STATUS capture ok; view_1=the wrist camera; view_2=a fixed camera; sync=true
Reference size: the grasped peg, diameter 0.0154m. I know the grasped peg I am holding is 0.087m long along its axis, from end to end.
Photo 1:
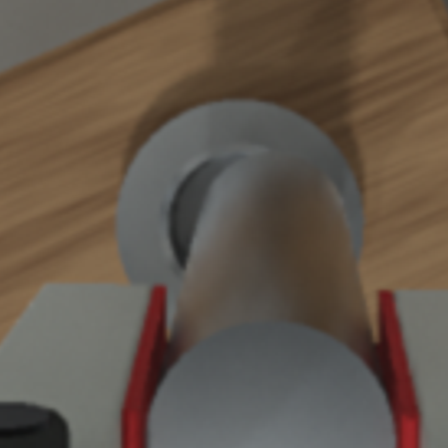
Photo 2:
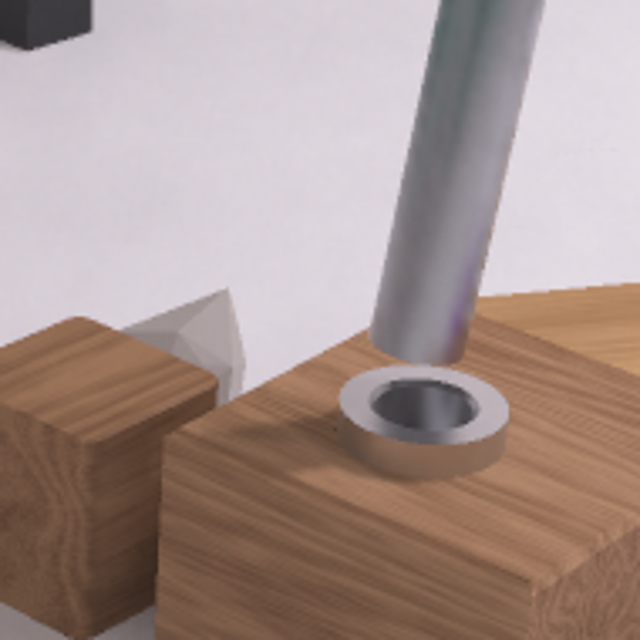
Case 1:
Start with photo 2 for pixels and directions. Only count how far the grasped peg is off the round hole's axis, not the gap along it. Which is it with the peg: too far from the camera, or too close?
Too far from the camera, 2.9 mm.
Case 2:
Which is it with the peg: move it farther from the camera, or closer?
Move it closer to the camera, 2.9 mm.
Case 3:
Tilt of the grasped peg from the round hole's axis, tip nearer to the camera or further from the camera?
Nearer
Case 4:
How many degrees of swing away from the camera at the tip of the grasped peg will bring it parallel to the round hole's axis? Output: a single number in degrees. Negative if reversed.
4.1
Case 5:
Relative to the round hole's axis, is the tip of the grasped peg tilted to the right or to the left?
Left
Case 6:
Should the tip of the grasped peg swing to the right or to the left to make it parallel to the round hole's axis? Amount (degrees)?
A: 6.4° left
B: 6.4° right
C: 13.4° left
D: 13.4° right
B
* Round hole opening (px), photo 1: (239, 224)
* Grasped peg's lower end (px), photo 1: (272, 225)
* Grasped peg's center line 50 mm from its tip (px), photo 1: (271, 322)
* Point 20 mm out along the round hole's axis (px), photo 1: (236, 229)
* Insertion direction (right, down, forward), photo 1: [0.03, 0.07, 1.00]
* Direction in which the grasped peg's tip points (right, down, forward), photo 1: [0.03, -0.06, 1.00]
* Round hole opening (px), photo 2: (424, 404)
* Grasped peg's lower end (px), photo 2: (416, 345)
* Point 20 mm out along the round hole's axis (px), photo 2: (435, 288)
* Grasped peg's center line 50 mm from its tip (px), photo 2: (484, 38)
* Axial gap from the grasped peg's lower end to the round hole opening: 8.7 mm
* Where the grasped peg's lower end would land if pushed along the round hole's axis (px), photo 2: (411, 394)
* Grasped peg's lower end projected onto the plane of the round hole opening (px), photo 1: (272, 223)
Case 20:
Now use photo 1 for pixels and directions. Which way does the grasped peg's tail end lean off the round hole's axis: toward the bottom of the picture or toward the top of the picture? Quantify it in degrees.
Down, 7.6°
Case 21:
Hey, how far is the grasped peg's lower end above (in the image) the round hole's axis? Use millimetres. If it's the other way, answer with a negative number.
0.1
